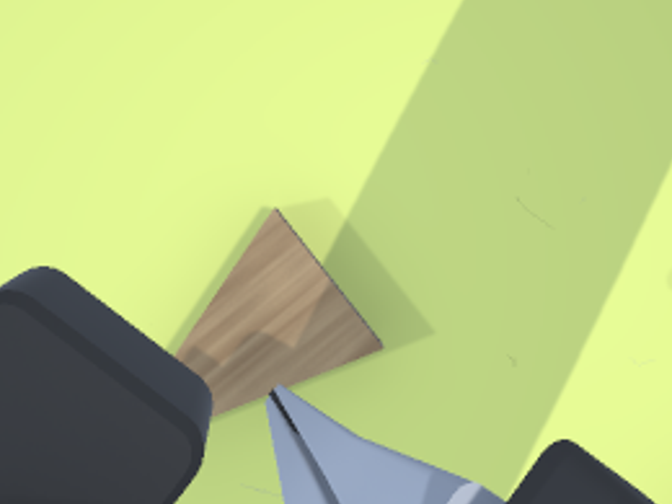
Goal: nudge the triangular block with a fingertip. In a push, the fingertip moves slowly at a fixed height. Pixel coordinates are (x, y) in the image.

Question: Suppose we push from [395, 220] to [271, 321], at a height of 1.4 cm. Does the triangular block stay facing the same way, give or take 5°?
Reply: Yes
